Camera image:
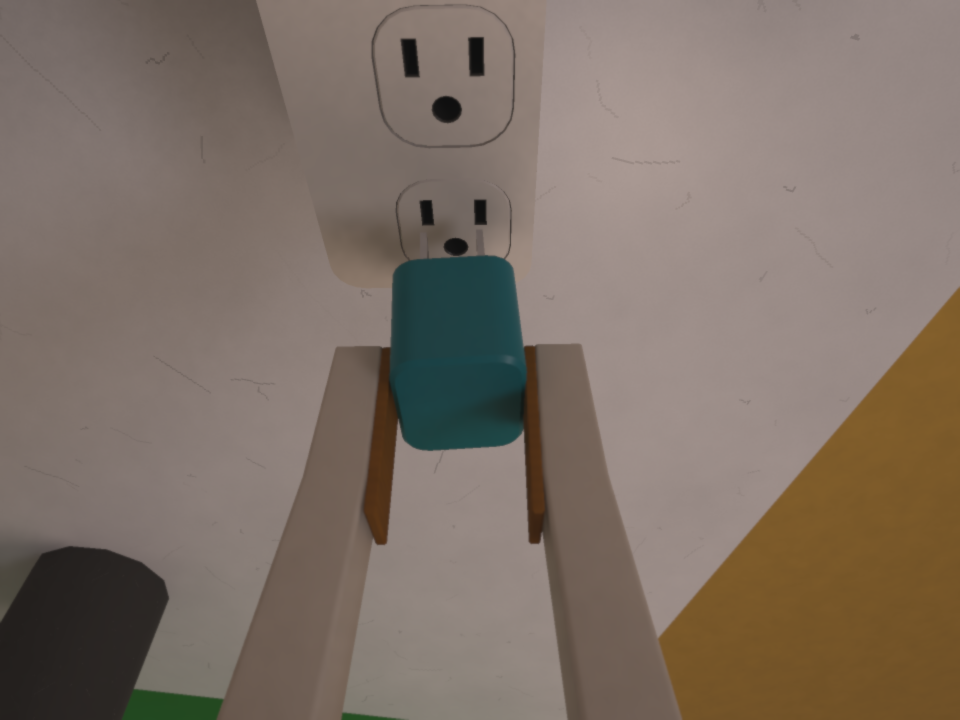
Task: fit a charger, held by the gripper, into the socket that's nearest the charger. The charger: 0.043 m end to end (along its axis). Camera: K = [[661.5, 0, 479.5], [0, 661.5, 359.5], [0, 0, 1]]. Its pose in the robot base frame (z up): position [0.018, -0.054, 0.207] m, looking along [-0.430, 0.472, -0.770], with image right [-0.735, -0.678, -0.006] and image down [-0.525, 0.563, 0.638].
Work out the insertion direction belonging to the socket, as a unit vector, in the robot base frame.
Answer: [0.16, -0.16, -0.97]
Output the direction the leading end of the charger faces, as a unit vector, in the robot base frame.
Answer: [0.20, -0.12, -0.97]
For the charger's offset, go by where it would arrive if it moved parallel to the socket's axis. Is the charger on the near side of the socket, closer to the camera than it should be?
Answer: No
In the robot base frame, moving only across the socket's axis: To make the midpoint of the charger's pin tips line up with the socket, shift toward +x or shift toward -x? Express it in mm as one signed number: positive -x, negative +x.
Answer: -0.5
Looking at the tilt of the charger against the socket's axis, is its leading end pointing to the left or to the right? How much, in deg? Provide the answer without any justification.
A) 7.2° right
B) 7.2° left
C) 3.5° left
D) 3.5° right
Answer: C
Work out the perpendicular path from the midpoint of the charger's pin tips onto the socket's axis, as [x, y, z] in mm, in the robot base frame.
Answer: [0.5, -0.8, 0.2]
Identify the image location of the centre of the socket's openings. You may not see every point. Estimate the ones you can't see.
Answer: (454, 229)
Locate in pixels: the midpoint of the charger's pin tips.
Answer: (453, 256)
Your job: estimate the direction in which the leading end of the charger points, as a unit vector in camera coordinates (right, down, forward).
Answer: [-0.06, -0.80, 0.60]
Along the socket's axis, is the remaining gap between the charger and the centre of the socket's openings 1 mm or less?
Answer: no
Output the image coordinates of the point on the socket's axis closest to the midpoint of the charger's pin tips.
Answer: (453, 253)
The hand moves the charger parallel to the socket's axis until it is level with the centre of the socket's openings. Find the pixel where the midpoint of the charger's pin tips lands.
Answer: (454, 232)
